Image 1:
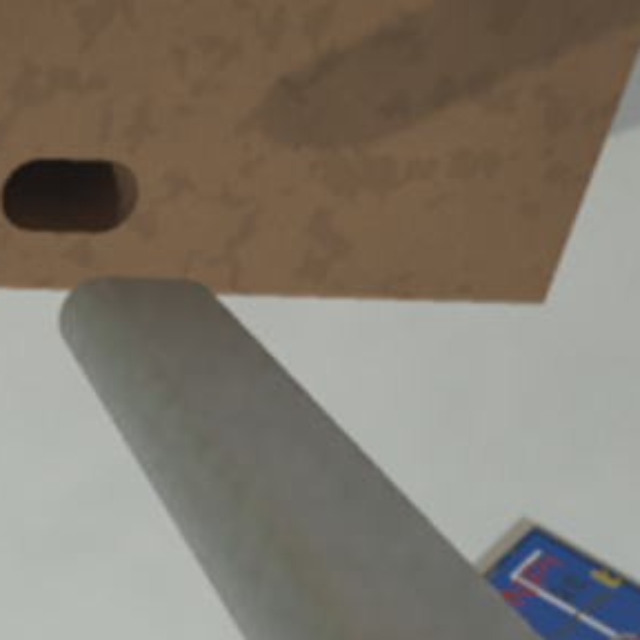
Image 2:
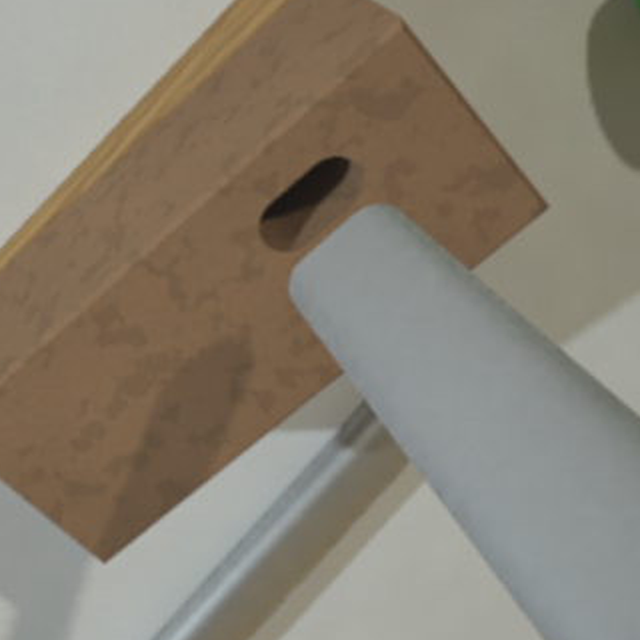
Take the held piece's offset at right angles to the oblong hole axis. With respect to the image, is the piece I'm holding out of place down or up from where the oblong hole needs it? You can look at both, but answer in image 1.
down

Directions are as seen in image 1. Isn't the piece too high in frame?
No

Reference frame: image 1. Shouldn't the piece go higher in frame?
Yes

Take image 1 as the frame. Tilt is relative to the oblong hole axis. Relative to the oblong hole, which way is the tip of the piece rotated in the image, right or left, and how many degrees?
Right, 2 degrees

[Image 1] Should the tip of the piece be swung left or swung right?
It should be swung left.
